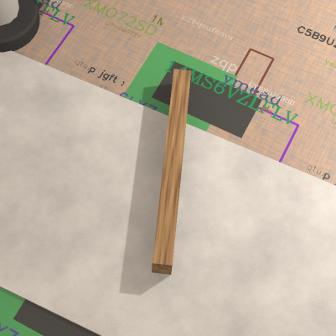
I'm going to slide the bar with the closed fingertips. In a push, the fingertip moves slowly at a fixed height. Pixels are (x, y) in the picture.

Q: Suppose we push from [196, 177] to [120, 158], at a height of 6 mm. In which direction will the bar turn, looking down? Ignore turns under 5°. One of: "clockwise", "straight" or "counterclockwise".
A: clockwise
